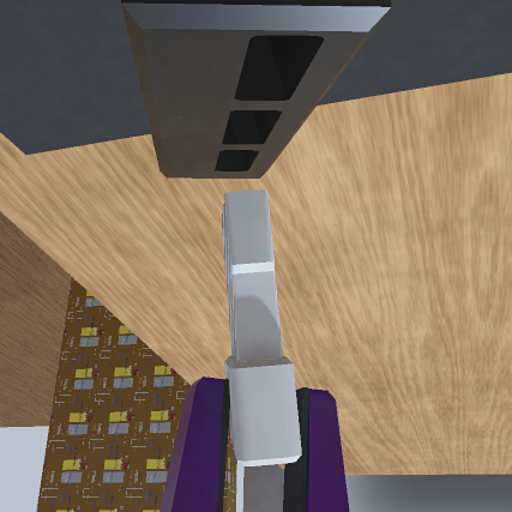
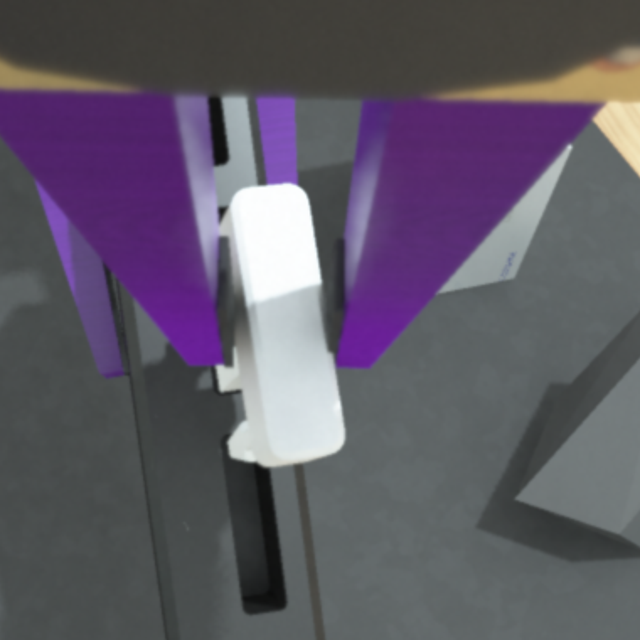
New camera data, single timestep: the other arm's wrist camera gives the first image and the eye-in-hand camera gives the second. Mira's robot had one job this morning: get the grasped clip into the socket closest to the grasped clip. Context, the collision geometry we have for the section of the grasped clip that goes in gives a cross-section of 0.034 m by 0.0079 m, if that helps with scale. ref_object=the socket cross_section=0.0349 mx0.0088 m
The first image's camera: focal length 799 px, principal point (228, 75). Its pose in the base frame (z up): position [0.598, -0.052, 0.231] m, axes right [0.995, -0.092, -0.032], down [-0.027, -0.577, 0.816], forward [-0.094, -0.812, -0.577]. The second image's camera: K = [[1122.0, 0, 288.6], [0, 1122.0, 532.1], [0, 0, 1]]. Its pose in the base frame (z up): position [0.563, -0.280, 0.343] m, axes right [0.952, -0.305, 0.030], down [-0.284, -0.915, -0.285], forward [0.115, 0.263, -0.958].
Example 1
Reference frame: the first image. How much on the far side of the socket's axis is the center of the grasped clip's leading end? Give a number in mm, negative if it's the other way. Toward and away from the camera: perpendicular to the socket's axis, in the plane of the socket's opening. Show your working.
Leading end at (242, 203), socket at (249, 129)
Gap along the axis ≈ 12.6 mm
Pushed straight in, it lands at (241, 141)
Its miss has a component of 12.3 px to the far side
Scale that way ≈ 0.89 px/mm
Offset = 12.3 / 0.89 = 13.8 mm
So: 13.8
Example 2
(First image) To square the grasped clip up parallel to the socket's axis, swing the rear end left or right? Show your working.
Leading end at (242, 203)
30 mm back along its center line: (255, 360)
If it were straight, that would be at (243, 360)
The difference has a component of 12.0 px right
At about 5.23 px/mm, that's 12.0 / 5.23 = 2.3 mm
Its rear end leans asin(2.3 / 30) = 4° that way, so its leading end points left
So: left
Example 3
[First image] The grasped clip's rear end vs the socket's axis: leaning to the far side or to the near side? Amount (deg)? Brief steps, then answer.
If it were straight, the grasped clip would be seen about 85° from end-on
It's seen about 82° from end-on
Its rear end leans 85 - 82 = 3° to the near side, so its leading end points to the far side
So: 3 deg to the near side
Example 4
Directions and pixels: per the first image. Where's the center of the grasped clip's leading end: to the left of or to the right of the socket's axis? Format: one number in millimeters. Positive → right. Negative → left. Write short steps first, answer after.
Leading end at (242, 203), socket at (249, 129)
Gap along the axis ≈ 12.6 mm
Pushed straight in, it lands at (241, 141)
Its miss has a component of 7.3 px left
Scale that way ≈ 5.07 px/mm
Offset = 7.3 / 5.07 = 1.4 mm
So: -1.4
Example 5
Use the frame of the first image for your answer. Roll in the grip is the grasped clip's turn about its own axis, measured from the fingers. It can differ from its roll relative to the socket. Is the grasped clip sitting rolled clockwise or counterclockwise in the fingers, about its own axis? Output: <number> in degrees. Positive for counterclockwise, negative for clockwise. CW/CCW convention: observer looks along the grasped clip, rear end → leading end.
10
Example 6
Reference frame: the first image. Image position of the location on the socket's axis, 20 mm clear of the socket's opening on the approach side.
(250, 237)
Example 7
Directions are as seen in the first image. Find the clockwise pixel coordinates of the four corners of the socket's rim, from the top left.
(230, 110), (283, 110), (263, 144), (221, 144)
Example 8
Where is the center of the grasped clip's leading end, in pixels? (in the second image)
(238, 370)
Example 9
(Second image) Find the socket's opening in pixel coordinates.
(225, 301)
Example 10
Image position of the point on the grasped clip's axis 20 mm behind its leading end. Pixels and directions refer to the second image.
(258, 351)
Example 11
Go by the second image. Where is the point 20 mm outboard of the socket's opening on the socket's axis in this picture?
(234, 284)
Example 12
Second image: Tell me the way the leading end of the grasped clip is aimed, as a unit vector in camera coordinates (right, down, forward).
[-0.20, 0.01, 0.98]
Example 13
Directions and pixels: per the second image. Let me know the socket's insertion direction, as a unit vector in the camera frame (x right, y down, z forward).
[-0.14, -0.06, 0.99]
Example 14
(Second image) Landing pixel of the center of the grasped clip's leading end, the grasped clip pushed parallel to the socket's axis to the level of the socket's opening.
(232, 375)
